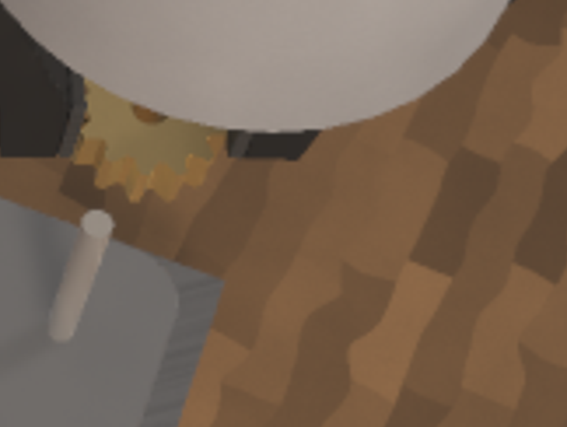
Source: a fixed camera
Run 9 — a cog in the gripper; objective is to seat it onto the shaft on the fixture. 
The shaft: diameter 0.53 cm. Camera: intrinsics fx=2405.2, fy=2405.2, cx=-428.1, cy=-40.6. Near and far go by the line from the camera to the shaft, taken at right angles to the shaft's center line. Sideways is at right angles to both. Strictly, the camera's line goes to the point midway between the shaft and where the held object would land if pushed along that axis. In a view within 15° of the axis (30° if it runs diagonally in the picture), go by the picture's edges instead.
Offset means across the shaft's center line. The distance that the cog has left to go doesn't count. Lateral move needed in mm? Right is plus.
-1.5 mm
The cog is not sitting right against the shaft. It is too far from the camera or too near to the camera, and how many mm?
Too far from the camera, by 1.8 mm.
